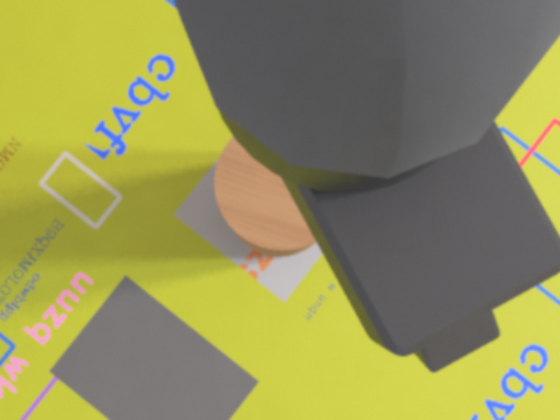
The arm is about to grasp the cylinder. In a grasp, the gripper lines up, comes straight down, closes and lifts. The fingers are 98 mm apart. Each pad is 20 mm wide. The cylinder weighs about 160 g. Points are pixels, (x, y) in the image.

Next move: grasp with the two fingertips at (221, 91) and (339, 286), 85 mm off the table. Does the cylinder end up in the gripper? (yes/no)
yes
